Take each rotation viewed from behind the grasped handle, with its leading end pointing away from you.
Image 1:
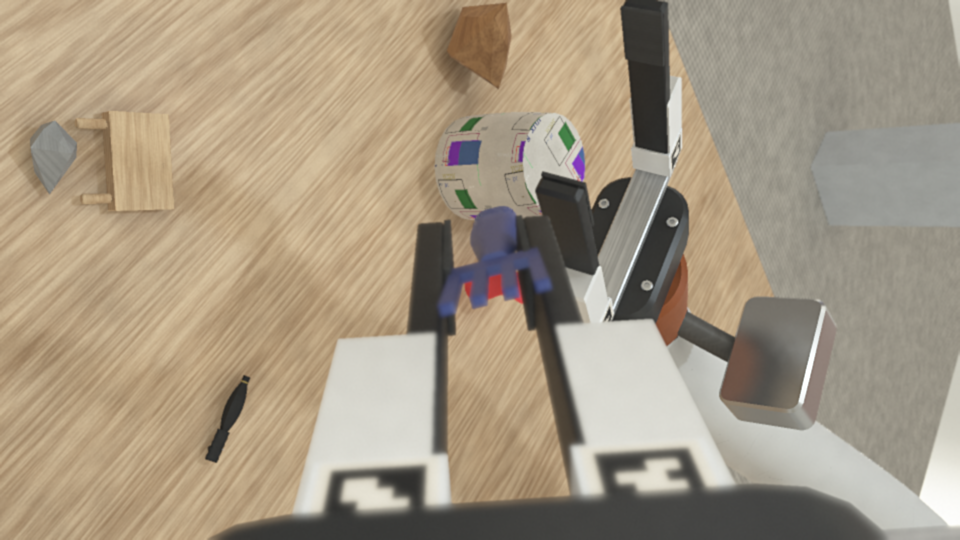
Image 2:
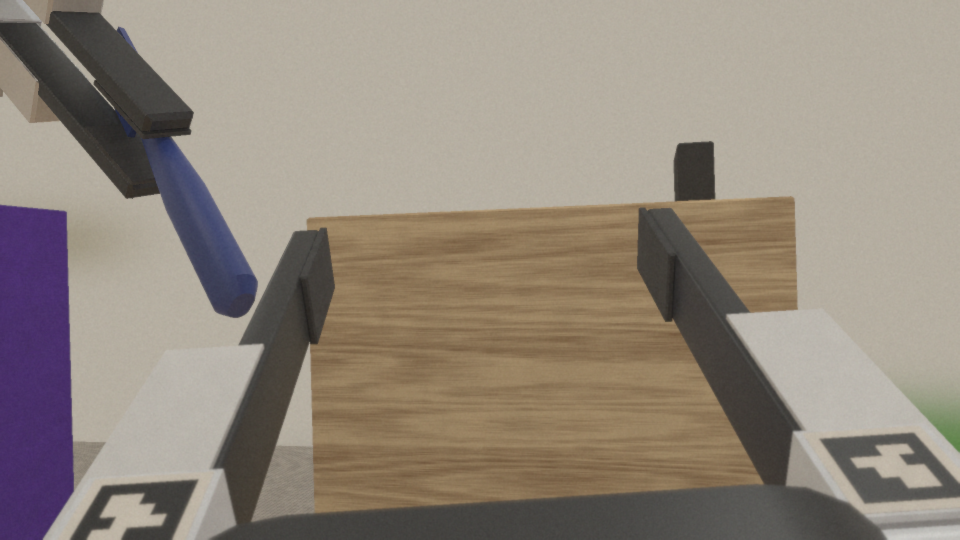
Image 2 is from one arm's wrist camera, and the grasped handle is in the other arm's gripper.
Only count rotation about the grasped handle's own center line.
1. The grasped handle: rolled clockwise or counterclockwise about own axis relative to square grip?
Counterclockwise
